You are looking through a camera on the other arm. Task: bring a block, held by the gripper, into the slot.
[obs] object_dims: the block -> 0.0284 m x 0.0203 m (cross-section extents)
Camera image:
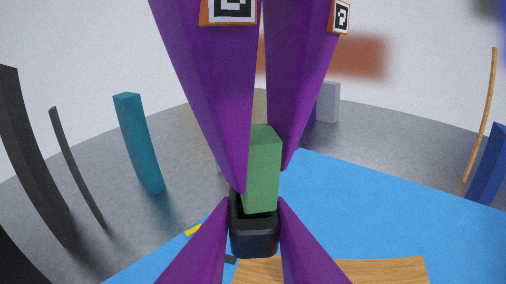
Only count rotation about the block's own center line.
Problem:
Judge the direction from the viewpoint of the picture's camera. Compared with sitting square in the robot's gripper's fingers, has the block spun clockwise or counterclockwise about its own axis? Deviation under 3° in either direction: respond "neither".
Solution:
Clockwise

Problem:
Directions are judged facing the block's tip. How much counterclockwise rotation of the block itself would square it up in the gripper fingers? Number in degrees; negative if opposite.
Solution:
-29
